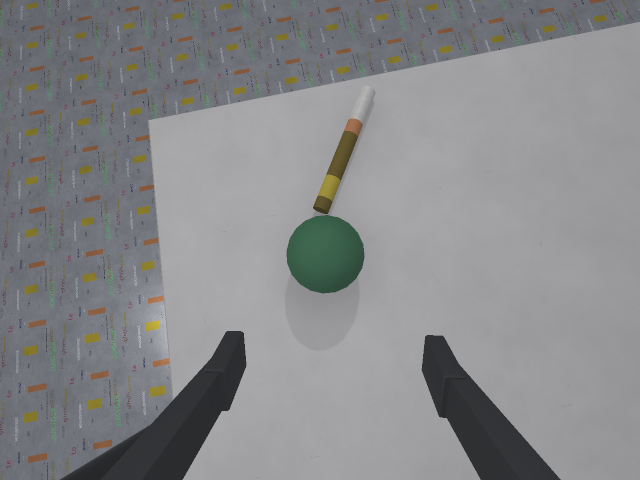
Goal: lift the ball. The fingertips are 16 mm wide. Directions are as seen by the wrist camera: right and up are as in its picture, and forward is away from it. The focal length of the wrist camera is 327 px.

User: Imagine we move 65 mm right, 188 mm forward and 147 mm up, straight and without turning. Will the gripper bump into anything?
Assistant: Yes

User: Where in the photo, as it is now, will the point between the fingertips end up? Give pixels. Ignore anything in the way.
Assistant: (389, 145)

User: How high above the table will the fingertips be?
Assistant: 3 mm

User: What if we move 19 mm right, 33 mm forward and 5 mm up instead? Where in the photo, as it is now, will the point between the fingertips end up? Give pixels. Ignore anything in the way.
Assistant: (365, 322)

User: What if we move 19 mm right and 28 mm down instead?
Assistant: (375, 414)
